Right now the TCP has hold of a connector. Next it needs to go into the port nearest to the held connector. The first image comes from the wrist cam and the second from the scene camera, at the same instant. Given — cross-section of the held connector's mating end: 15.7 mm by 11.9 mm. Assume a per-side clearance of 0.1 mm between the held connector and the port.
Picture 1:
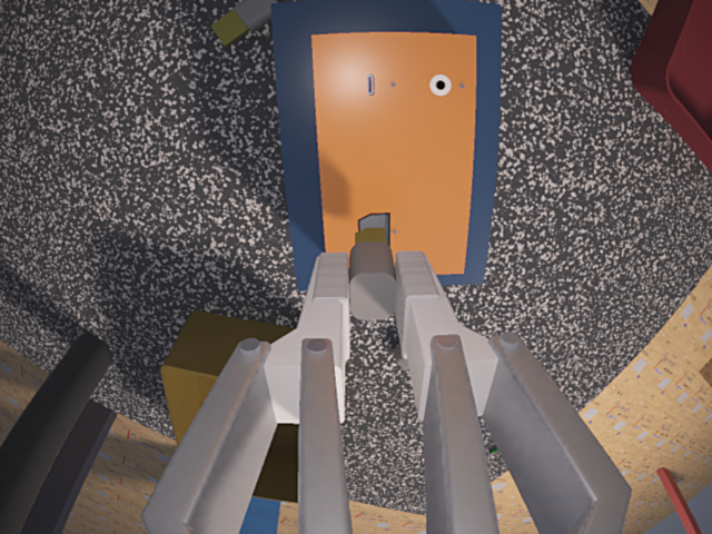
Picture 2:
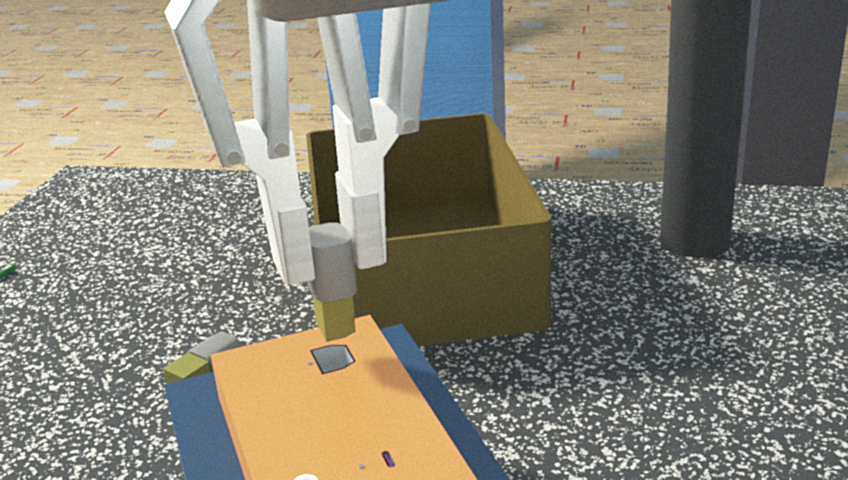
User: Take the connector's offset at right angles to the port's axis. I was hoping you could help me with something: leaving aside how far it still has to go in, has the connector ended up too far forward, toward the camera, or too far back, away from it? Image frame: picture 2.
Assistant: back

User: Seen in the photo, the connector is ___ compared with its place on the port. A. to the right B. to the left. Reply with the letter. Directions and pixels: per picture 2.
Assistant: A

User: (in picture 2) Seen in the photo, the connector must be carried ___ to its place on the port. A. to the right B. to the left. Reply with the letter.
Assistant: B
